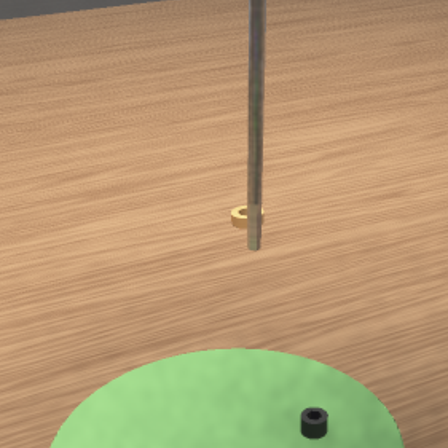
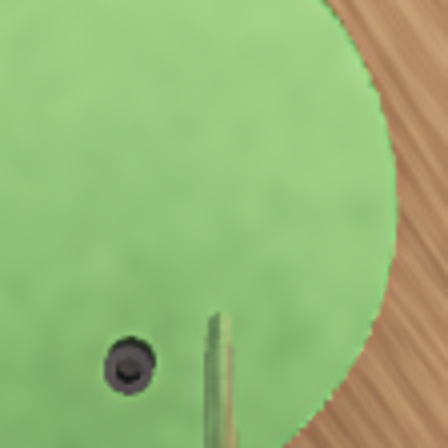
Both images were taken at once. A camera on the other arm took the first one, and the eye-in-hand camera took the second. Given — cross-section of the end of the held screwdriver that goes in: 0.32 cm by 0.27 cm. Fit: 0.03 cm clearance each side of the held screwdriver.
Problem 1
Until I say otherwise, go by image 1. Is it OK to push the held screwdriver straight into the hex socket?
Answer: No. Tilt the held screwdriver's tail end 3° to the left, pivoting on its tip. Roll it 2° clockwise, as seen from its tail end. Move the held screwdriver 14 mm to the right and 15 mm nearer to the camera. Then guide it straight in.
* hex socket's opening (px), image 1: [314, 415]
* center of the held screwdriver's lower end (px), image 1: [253, 248]
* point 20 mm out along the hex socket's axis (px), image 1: [316, 343]
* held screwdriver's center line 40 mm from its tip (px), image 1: [257, 30]
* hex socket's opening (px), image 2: [128, 370]
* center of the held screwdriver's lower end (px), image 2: [219, 324]
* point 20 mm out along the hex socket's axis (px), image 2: [114, 418]
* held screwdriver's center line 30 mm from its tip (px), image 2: [220, 421]
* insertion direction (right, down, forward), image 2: [0.03, -0.12, 0.99]
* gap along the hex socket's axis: 35 mm
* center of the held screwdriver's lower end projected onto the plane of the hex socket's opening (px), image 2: [228, 254]
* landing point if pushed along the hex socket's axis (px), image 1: [258, 379]

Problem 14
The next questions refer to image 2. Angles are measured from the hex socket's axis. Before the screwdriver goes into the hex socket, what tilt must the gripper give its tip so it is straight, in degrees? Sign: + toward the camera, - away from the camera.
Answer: -2°

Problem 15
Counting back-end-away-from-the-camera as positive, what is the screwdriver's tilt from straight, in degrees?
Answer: 2 degrees
